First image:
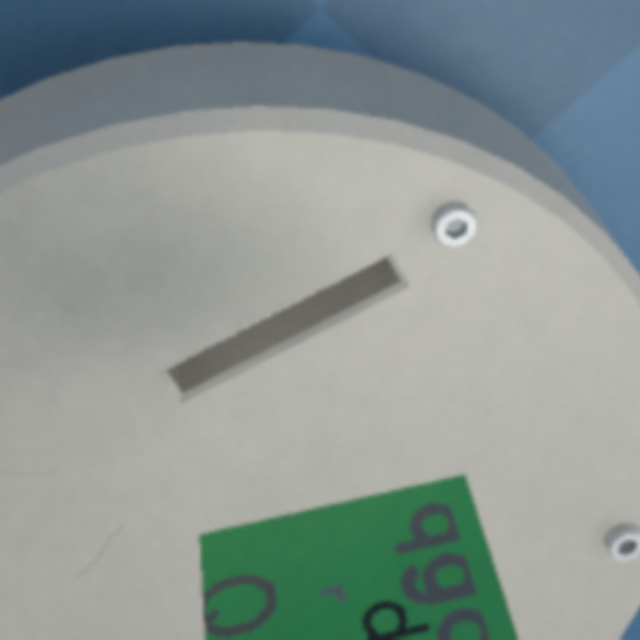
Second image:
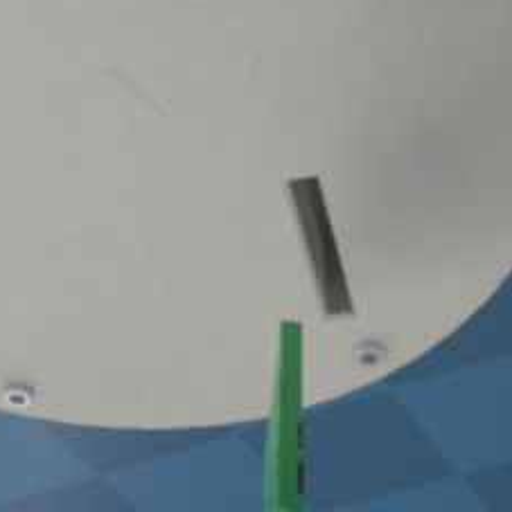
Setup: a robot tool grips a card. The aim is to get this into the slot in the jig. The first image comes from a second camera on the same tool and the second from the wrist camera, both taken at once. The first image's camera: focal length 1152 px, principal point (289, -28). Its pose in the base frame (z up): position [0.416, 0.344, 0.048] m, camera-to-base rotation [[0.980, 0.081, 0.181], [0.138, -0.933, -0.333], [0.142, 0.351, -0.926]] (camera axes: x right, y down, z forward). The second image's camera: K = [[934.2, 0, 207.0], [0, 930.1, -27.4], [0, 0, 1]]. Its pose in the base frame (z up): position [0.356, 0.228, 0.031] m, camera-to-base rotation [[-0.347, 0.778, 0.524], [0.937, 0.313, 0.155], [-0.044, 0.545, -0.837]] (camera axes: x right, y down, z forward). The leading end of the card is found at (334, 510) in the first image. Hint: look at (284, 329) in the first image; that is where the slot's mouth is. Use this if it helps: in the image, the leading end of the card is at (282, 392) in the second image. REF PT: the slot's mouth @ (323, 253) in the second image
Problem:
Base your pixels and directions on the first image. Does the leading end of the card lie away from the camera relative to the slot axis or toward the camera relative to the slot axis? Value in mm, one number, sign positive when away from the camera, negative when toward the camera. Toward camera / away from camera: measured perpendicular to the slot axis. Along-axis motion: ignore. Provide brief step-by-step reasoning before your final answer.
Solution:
The first image: leading end at (334, 510), slot at (284, 329)
The second image: leading end at (282, 392), slot at (323, 253)
Let g be the gap along the axis, d the offset away from the first image's camera, and s the offset to the right in the first image
s ≈ 0.9 mm
In the first image it looks 15.9 mm out along the axis: 0.62 g + 0.78 d = 15.9
In the second image it looks 14.3 mm out along the axis: 0.76 g - 0.1 d + 0.64 s = 14.3
Solving: g = 18.8 mm, d = 5.5 mm
Answer: 5.5
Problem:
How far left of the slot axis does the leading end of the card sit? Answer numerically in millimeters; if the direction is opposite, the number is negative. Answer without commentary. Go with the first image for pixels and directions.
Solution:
-0.9
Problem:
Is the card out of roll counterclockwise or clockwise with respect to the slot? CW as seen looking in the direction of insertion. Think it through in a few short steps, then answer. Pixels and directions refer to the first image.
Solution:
Across its leading end, its midline runs from (201, 540) to (466, 480)
Matched to the slot, that would run from (214, 565) to (456, 454)
So it's rolled about 16° clockwise
Answer: clockwise
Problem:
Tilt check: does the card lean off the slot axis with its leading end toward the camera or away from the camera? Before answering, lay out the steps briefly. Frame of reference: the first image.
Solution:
Leading end at (334, 510)
10 mm back along its center line: (353, 611)
If it were straight, that would be at (356, 607)
The difference has a component of 3.3 px away from the camera
At about 8.95 px/mm, that's 3.3 / 8.95 = 0.4 mm
Its tail end leans asin(0.4 / 10) = 2° that way, so its leading end points toward the camera
Answer: toward
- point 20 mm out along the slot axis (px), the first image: (316, 478)
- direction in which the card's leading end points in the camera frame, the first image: [-0.12, -0.39, 0.91]
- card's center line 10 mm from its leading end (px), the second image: (281, 483)
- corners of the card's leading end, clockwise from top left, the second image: (281, 318), (301, 320), (283, 458), (264, 456)
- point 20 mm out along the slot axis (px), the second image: (334, 402)
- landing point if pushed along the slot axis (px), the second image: (278, 255)
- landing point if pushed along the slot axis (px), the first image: (302, 369)
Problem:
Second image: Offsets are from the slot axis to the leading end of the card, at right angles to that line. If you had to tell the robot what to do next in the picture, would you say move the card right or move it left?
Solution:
I'd say move it right.
